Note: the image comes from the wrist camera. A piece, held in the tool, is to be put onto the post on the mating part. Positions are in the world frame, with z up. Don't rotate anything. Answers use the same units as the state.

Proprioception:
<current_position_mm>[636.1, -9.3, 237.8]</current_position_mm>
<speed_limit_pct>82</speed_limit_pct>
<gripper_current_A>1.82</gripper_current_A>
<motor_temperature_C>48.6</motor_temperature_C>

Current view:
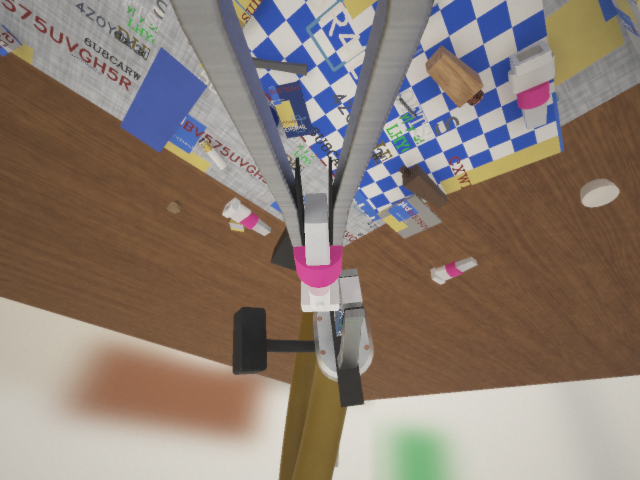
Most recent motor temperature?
48.6 C
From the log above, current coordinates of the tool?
[636.1, -9.3, 237.8]
